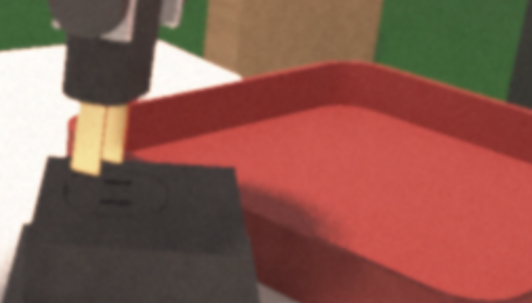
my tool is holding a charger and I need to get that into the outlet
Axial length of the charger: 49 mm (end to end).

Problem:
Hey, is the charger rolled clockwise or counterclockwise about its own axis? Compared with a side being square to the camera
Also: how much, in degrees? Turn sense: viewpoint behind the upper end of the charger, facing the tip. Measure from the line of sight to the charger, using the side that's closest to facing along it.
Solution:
23° clockwise

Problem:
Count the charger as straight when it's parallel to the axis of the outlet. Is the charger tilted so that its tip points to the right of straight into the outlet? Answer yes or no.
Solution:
no

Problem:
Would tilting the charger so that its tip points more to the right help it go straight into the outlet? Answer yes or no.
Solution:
yes

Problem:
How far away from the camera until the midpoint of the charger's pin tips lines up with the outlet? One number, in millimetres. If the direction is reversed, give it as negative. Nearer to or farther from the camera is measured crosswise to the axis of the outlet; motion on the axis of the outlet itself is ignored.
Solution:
0

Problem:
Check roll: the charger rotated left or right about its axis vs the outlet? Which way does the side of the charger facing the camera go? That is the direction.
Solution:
Left

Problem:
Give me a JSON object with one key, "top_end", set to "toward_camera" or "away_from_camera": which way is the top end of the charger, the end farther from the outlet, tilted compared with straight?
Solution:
{"top_end": "away_from_camera"}
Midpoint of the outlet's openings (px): [115, 192]
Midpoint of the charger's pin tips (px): [97, 166]
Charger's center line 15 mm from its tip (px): [105, 101]
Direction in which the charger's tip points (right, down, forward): [-0.11, 0.91, 0.40]
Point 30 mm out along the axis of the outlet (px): [123, 64]
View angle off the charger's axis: 74°
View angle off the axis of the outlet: 69°
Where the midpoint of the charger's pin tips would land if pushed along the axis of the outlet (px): [96, 190]
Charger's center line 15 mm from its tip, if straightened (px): [101, 102]
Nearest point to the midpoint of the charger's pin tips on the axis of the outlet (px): [117, 167]
